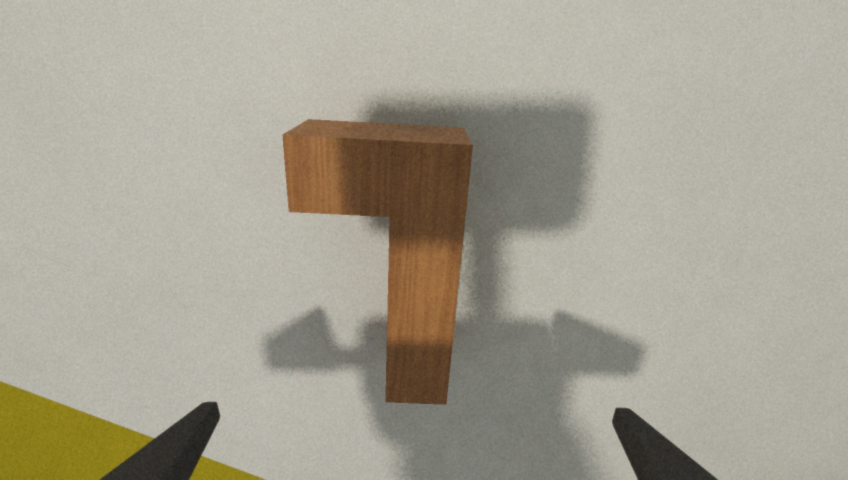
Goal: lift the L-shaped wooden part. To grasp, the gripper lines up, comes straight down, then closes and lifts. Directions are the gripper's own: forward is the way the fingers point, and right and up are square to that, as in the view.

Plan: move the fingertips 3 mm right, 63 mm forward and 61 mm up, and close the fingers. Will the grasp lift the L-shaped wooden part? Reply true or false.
false
